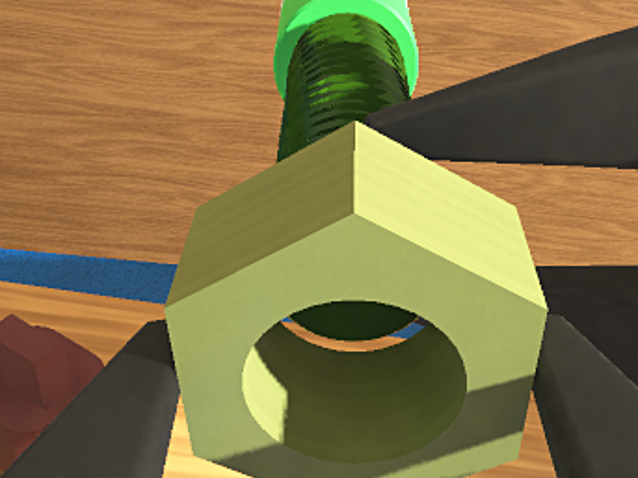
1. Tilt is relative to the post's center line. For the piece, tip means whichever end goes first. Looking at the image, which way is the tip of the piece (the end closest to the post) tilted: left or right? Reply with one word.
right
